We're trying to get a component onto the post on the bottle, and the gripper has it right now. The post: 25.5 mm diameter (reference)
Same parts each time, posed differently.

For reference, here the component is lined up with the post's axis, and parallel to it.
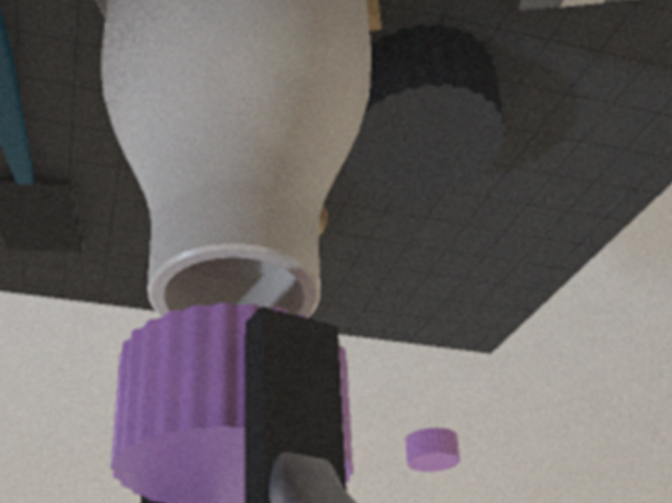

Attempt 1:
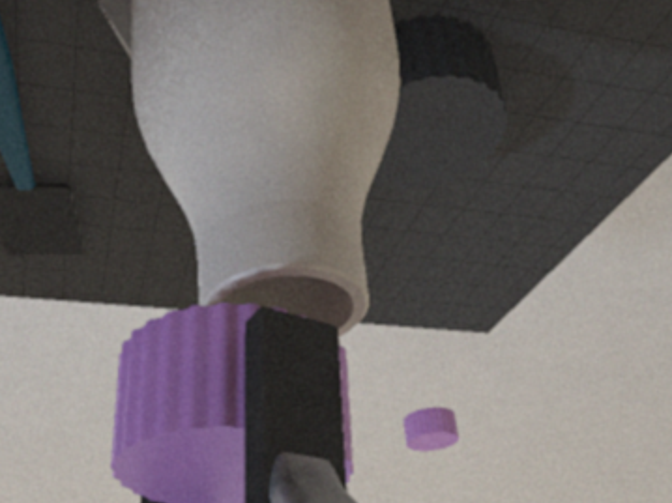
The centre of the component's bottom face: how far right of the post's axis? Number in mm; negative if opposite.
-7.9

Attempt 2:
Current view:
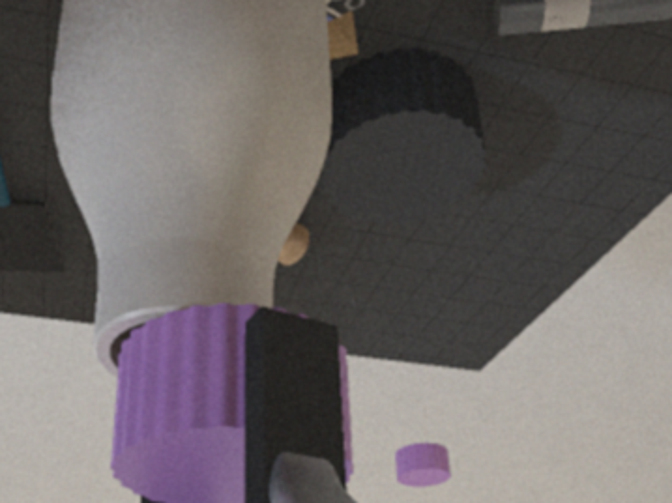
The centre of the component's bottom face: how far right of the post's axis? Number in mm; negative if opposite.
7.1

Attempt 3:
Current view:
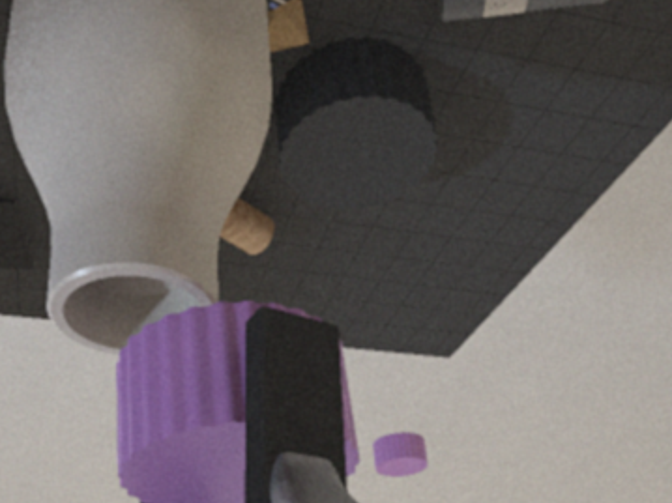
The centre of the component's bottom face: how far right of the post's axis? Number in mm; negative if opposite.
14.2

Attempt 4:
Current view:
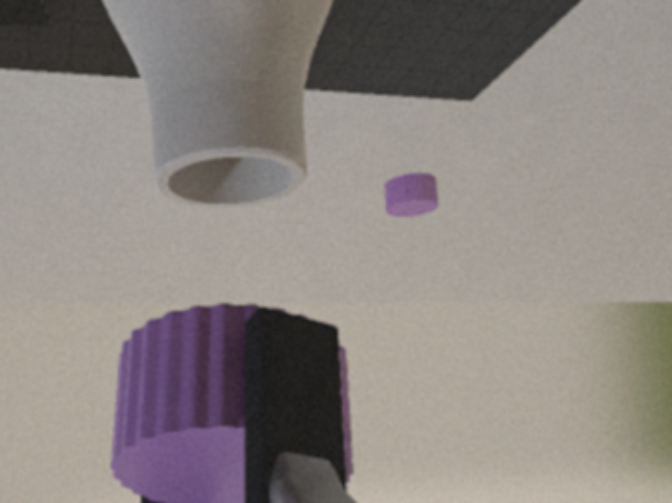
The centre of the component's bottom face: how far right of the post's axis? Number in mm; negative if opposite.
-1.2

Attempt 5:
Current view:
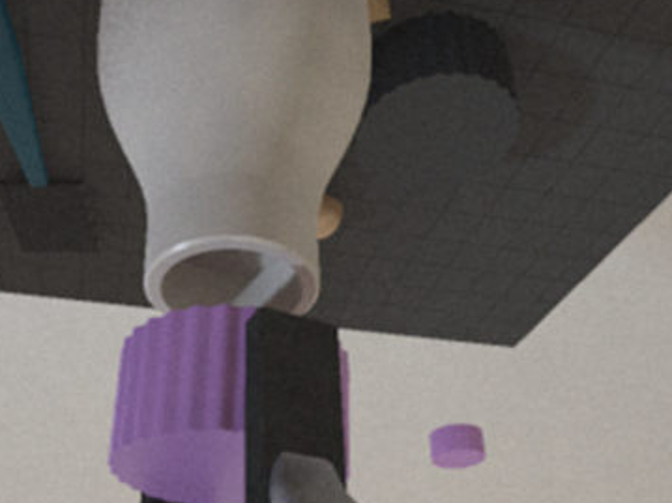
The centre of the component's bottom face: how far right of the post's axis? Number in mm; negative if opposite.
0.6

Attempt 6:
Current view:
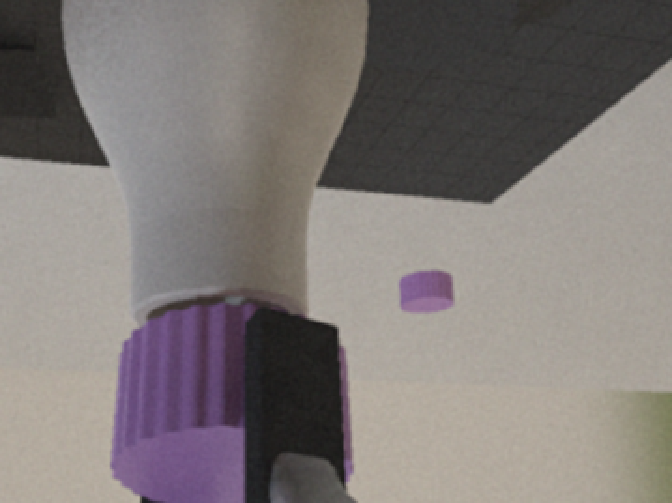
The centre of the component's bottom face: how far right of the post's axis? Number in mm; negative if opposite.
1.9

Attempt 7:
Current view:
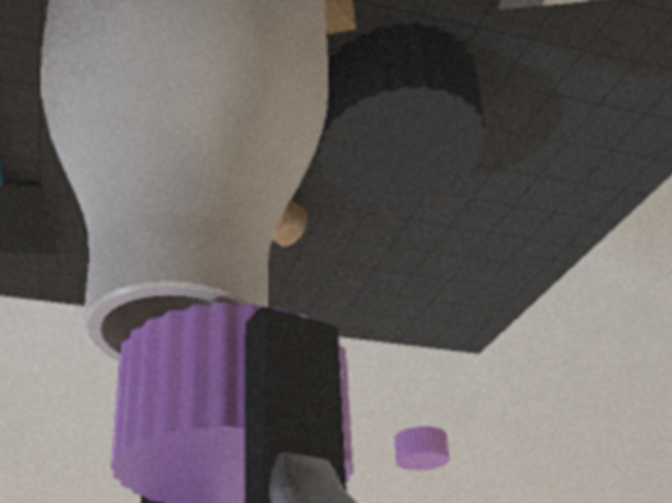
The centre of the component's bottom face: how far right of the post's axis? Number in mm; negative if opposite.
8.1
